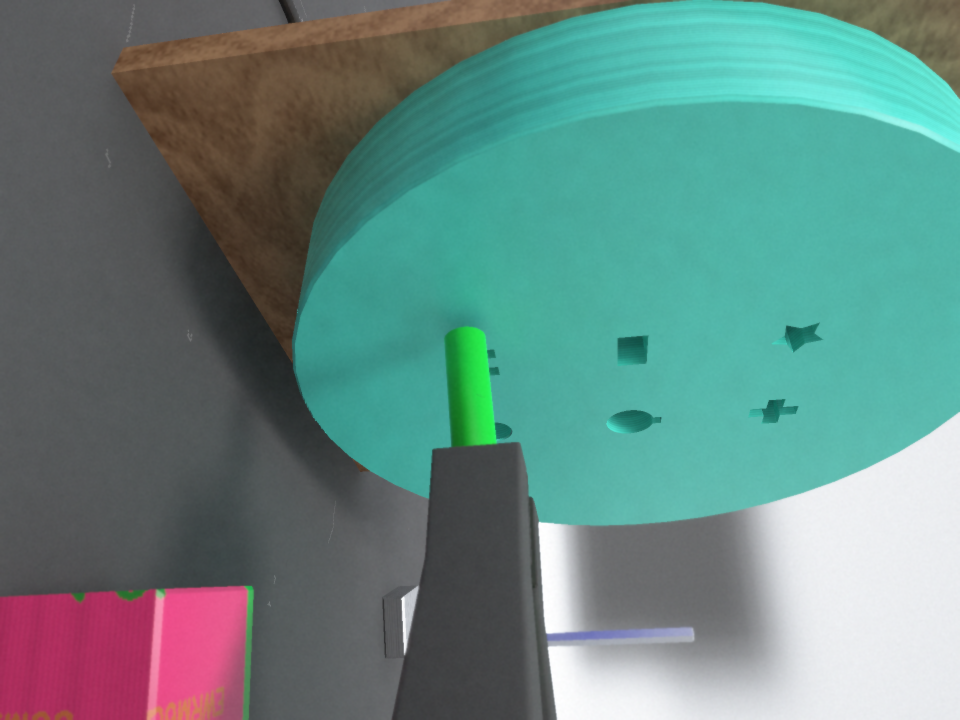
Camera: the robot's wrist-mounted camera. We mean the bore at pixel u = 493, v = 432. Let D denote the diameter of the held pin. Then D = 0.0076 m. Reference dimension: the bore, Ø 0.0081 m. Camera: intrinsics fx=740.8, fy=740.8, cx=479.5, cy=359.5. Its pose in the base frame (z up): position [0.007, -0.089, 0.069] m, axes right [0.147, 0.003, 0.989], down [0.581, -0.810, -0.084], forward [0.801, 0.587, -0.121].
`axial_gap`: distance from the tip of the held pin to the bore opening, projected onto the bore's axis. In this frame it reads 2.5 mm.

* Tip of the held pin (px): (464, 338)
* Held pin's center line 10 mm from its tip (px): (468, 386)
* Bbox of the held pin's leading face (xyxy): [444, 326, 485, 350]
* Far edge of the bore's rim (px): (492, 440)
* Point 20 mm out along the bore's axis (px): (494, 515)
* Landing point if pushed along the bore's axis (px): (464, 327)
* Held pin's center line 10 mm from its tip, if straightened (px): (464, 385)
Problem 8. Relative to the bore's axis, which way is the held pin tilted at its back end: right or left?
Right
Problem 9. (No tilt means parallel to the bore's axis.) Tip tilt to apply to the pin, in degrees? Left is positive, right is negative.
-4.7°
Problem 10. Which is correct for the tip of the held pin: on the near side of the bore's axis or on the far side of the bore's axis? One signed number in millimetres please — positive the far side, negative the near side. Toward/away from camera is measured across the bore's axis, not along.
-38.7
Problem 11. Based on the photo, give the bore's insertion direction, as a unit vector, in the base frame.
[-0.02, 1.00, 0.00]
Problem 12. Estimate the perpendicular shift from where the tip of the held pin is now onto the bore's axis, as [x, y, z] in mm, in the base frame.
[39.1, 0.7, 0.0]
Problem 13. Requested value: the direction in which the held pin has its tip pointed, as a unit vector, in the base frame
[-0.06, 1.00, -0.08]
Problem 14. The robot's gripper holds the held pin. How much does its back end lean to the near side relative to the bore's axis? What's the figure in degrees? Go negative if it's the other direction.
-1.8
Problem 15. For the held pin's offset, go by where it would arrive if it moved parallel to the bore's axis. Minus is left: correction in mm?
5.7 mm
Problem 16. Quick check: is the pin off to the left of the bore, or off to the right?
It's off to the left.
